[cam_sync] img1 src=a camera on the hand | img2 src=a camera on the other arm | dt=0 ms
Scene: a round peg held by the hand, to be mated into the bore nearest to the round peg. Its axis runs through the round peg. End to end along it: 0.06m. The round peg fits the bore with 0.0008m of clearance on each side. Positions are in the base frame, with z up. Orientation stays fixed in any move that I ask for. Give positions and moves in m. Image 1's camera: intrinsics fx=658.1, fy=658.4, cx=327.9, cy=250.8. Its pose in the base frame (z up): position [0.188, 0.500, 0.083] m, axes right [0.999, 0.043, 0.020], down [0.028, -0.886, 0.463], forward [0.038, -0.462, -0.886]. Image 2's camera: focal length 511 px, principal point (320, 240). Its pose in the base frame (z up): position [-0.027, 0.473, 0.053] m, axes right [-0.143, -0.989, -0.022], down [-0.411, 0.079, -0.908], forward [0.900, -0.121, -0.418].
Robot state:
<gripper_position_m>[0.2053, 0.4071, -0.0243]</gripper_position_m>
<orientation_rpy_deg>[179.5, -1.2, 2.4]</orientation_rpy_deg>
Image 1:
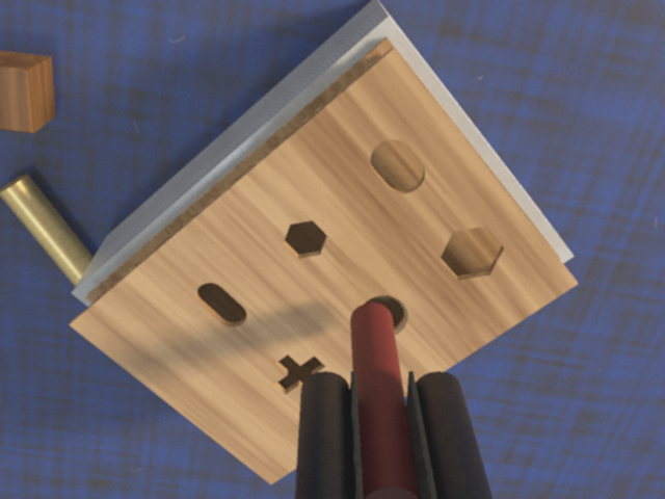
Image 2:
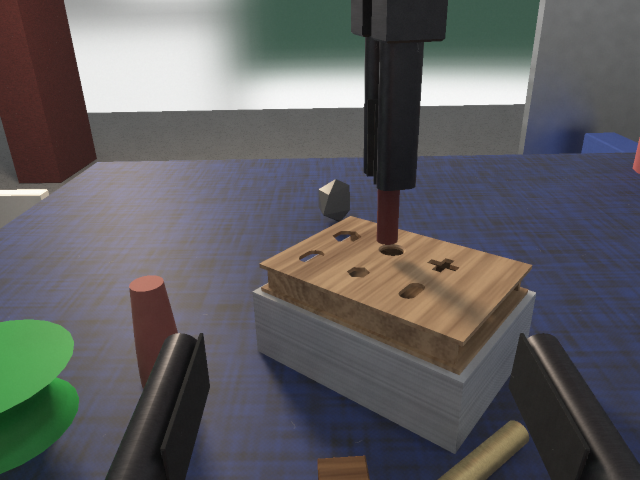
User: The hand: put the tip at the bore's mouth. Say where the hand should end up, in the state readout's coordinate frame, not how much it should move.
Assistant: [0.2090, 0.4031, -0.0319]
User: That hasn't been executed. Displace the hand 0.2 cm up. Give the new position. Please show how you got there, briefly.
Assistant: Now at [0.2053, 0.4071, -0.0243]
Move by [0.0000, 0.0000, 0.0020]
x: 0.2053 + 0.0000 = 0.2053
y: 0.4071 + 0.0000 = 0.4071
z: -0.0243 + 0.0020 = -0.0223
Answer: [0.2053, 0.4071, -0.0223]
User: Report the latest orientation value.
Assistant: [179.5, -1.2, 2.4]
